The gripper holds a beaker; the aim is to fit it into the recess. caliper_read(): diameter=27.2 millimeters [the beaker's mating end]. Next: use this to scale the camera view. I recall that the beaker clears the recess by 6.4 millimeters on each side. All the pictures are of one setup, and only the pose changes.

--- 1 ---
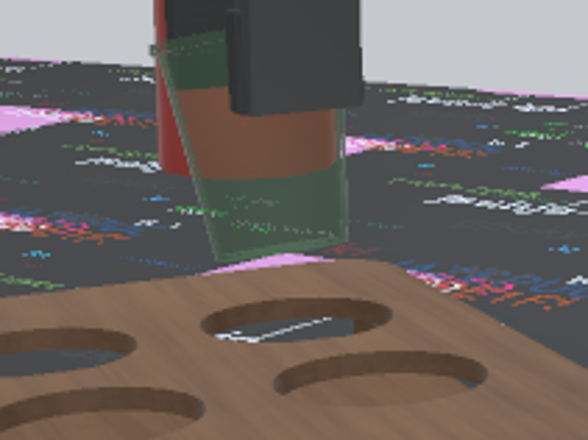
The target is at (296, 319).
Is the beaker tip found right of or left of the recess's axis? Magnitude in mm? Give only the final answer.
2 mm left
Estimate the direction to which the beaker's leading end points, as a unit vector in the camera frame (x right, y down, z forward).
[0.16, 0.99, -0.04]

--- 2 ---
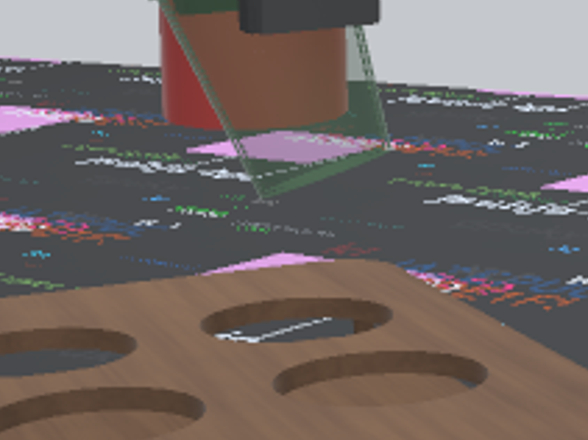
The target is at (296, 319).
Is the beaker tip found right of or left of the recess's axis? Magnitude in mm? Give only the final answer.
7 mm right
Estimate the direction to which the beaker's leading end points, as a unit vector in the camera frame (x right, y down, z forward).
[0.35, 0.94, 0.00]

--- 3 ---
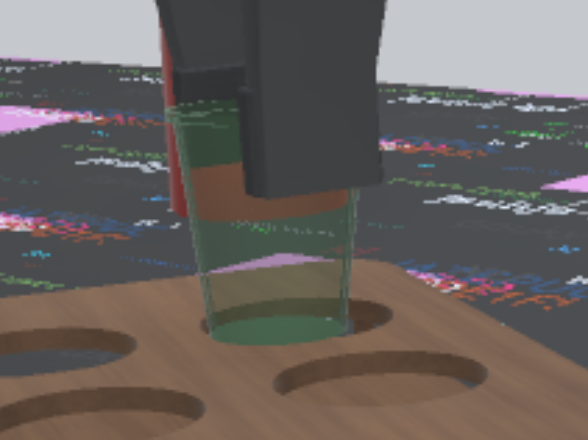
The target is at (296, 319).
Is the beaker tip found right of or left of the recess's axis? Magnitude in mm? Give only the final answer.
4 mm left
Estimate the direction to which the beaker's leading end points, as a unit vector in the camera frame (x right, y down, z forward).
[0.04, 1.00, 0.06]

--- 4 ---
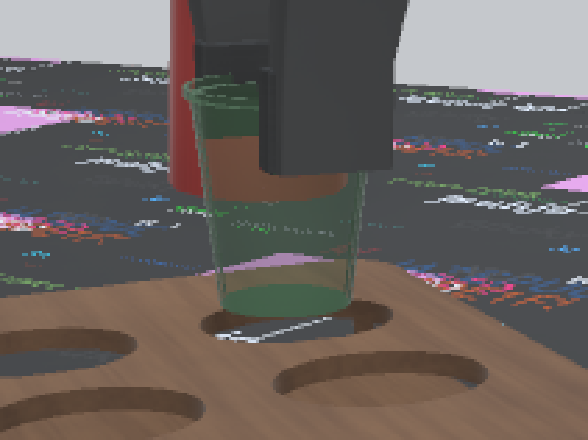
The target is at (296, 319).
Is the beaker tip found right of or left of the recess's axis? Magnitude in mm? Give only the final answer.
2 mm left
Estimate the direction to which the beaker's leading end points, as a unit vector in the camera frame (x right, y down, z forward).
[0.01, 0.99, 0.12]

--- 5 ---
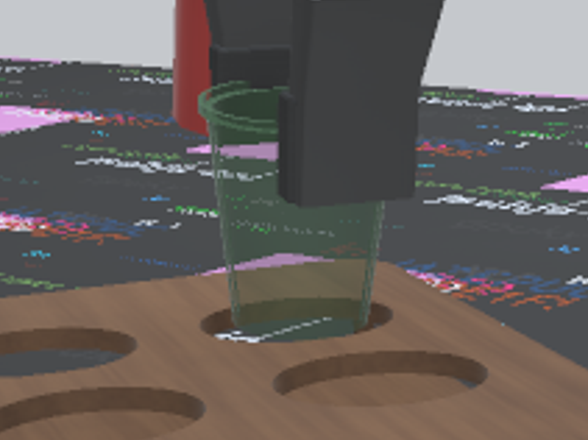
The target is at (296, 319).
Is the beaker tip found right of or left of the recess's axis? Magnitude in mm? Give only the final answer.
1 mm right
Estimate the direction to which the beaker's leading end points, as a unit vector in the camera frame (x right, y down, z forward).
[-0.02, 0.98, 0.20]

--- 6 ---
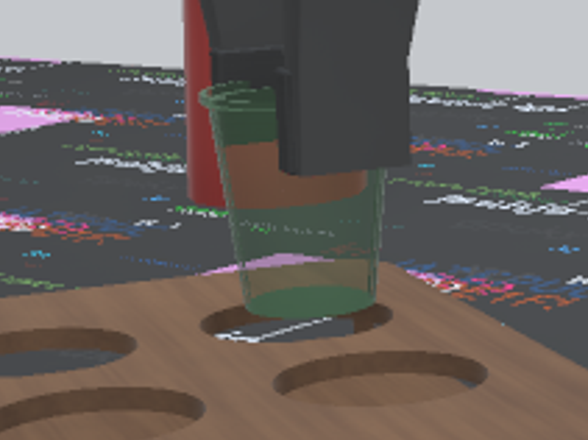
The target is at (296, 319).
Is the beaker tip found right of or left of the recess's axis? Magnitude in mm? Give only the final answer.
3 mm right
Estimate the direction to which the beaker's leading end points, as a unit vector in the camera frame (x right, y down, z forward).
[0.05, 0.99, 0.11]

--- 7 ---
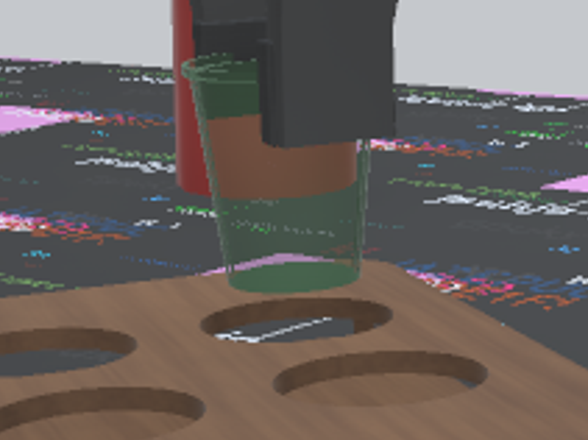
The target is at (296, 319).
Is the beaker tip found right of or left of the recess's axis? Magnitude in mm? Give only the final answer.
0 mm
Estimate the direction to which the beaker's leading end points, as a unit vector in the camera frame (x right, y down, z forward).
[0.05, 0.99, 0.11]
